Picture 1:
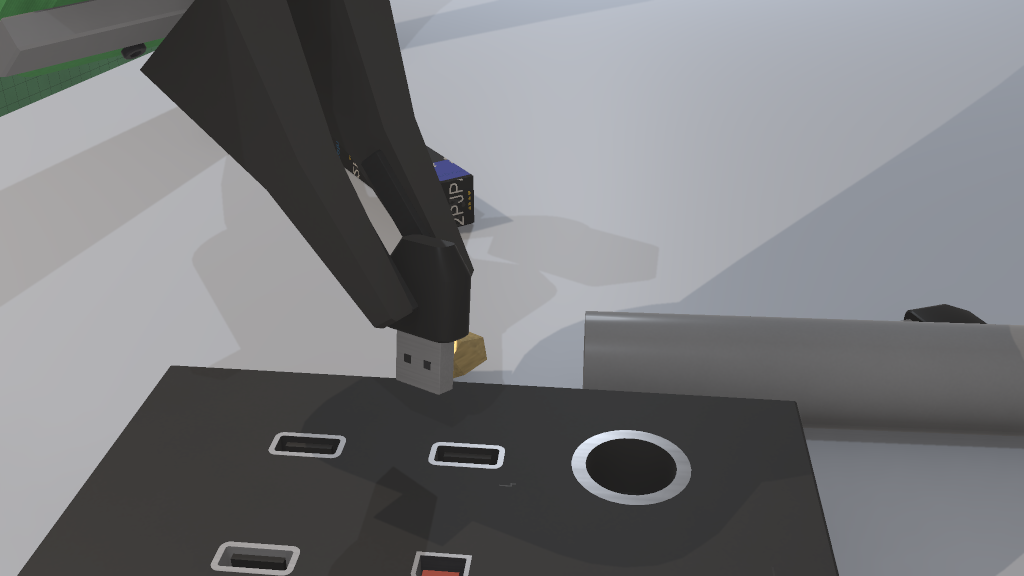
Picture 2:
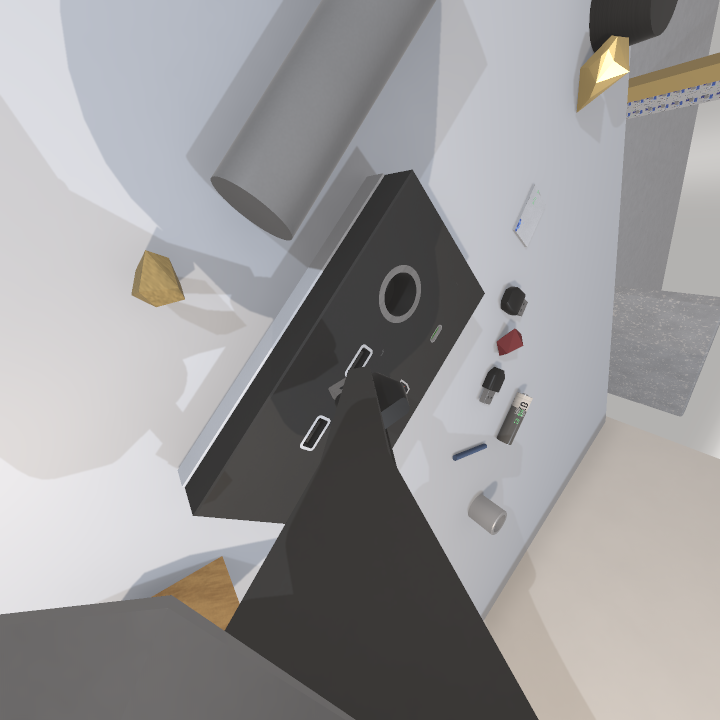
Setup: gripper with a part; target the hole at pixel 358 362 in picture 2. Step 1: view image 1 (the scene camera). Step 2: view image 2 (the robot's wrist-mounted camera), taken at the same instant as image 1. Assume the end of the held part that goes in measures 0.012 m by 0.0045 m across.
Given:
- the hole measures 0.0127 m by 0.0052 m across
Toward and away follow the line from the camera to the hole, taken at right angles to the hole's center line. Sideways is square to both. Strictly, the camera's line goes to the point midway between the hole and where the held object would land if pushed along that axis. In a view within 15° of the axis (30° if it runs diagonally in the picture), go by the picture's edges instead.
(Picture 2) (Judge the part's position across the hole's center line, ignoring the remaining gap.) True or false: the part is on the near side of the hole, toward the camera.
True
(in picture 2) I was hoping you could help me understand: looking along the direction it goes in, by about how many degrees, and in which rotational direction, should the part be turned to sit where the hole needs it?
31° counterclockwise
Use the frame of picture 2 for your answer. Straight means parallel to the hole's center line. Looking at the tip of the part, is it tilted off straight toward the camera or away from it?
Away
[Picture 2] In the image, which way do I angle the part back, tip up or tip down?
Tip up
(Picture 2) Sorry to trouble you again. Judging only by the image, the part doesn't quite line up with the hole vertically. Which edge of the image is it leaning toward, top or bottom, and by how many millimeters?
Bottom, 9.9 mm
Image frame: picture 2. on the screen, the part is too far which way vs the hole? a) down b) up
a
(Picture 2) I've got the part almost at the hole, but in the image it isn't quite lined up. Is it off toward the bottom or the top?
bottom
